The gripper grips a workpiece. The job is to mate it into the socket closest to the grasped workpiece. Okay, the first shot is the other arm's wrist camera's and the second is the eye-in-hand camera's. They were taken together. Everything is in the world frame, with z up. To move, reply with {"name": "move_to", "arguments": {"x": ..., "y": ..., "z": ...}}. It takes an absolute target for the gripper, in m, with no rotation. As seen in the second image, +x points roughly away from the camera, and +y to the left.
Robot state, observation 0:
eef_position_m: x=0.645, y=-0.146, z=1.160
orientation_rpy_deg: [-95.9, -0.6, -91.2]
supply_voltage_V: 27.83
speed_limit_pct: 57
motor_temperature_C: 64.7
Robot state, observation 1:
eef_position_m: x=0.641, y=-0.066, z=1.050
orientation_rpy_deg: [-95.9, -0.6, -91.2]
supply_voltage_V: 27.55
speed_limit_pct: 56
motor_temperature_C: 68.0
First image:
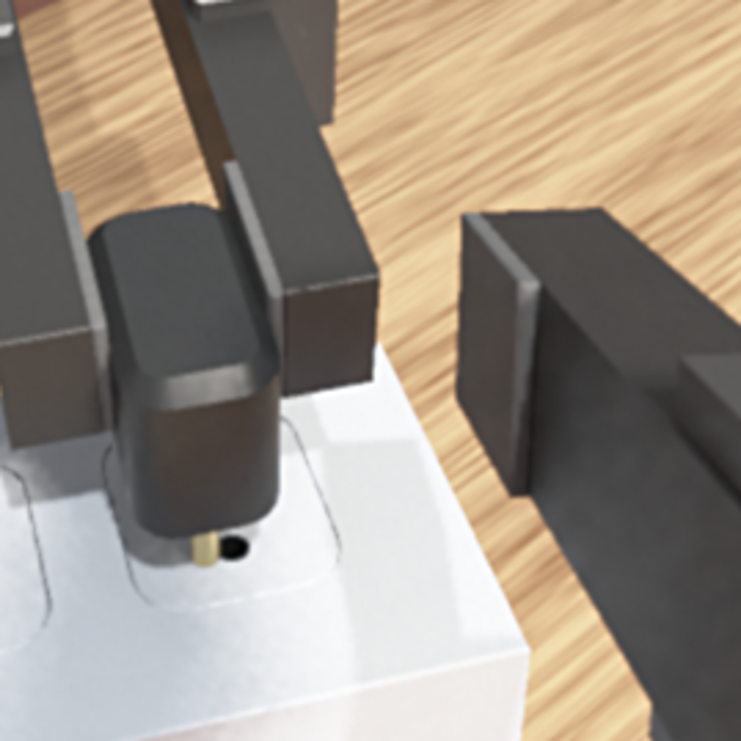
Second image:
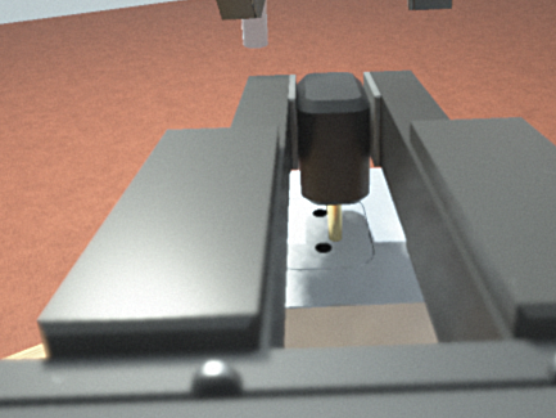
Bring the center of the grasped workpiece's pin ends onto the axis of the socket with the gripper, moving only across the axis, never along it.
{"name": "move_to", "arguments": {"x": 0.640, "y": -0.062, "z": 1.050}}
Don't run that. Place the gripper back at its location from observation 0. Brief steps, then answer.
Now at x=0.641, y=-0.066, z=1.050
Move by x=0.004, y=-0.080, z=0.110
x: 0.641 + 0.004 = 0.645
y: -0.066 - 0.080 = -0.146
z: 1.050 + 0.110 = 1.160
Answer: {"name": "move_to", "arguments": {"x": 0.645, "y": -0.146, "z": 1.160}}
